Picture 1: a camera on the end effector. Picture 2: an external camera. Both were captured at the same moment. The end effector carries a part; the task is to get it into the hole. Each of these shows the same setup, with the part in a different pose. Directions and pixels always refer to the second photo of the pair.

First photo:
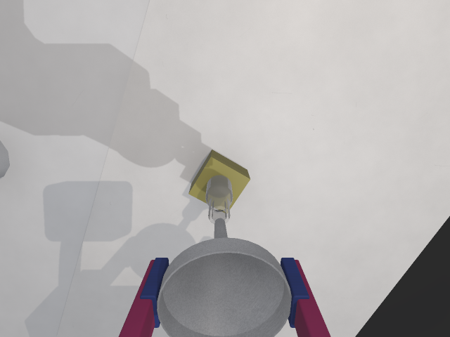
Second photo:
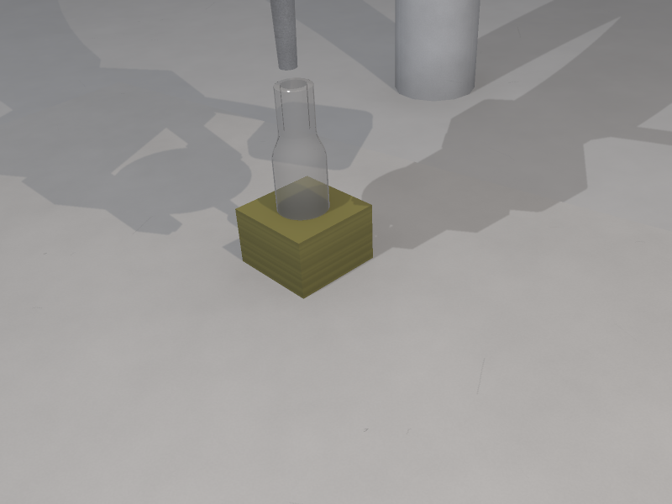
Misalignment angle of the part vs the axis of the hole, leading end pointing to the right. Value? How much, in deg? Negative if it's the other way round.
0
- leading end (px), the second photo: (288, 67)

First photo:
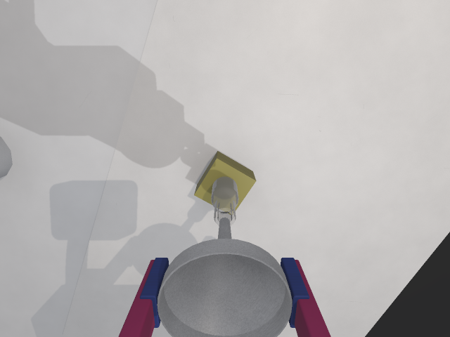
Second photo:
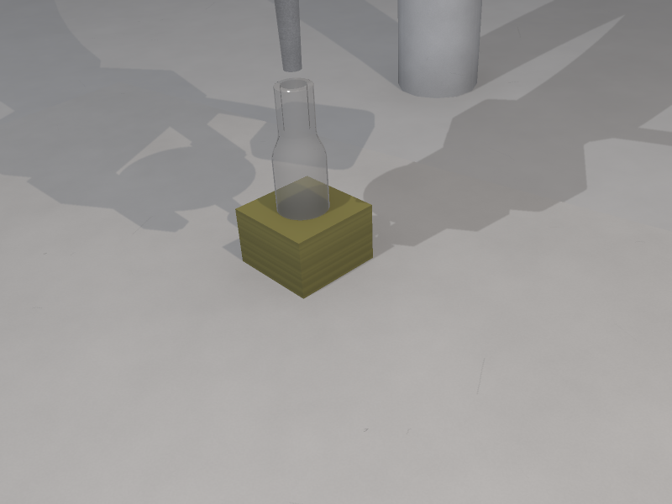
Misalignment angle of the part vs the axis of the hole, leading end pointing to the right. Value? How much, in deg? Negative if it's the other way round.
0
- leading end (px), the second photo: (292, 69)
